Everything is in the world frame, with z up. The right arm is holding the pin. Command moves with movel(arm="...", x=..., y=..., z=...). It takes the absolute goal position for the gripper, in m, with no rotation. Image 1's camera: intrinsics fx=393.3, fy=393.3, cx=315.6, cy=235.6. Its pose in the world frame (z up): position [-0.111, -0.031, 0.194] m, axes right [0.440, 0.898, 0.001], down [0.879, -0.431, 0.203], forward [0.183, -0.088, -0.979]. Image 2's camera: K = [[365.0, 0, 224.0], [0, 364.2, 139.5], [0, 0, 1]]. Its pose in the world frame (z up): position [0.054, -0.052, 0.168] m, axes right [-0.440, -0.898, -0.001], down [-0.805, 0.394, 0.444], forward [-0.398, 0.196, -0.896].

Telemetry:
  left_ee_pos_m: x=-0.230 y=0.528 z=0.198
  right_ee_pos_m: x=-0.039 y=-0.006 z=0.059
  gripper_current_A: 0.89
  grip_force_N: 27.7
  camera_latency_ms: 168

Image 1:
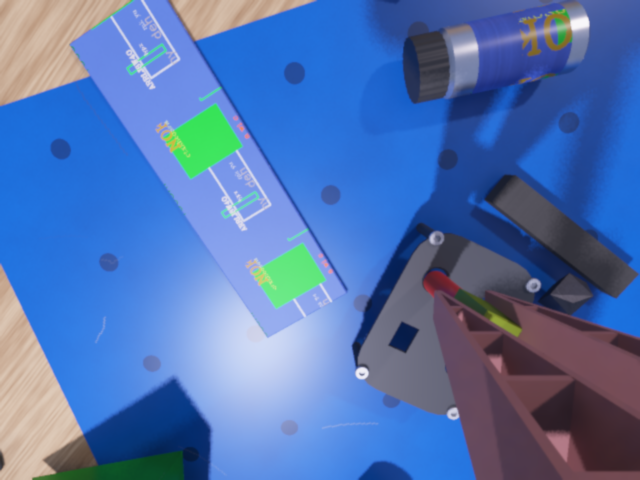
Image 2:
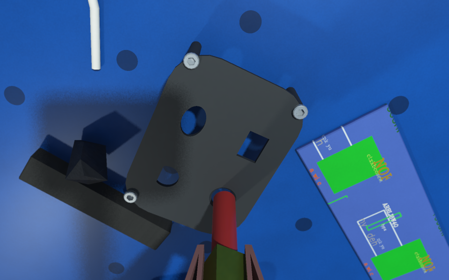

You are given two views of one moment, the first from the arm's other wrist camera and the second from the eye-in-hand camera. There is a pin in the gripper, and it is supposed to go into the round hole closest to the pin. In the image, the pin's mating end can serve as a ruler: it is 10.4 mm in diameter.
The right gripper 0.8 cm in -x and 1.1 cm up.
movel(arm="right", x=-0.047, y=-0.006, z=0.070)
